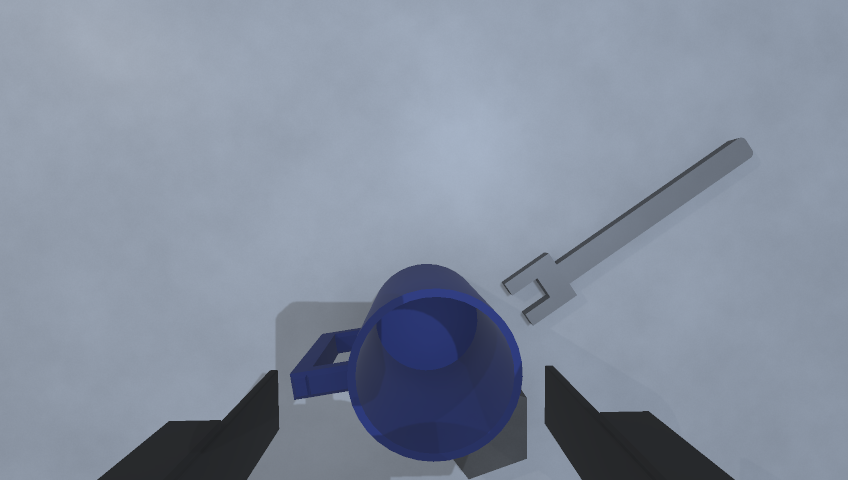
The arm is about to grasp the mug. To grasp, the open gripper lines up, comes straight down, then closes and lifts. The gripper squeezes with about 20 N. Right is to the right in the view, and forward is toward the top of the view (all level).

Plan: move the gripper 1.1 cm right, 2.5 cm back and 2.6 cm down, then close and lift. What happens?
It's held firmly, and lifts cleanly.
